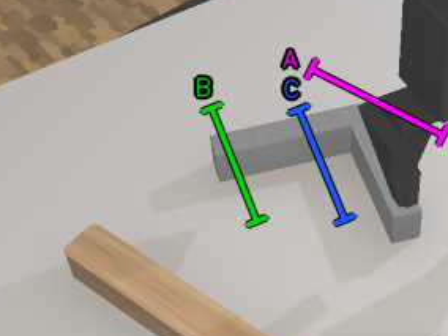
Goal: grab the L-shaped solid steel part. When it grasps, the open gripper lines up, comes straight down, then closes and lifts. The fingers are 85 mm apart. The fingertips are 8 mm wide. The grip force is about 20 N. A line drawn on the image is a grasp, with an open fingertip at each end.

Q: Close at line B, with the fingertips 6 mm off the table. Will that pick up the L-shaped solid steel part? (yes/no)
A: yes
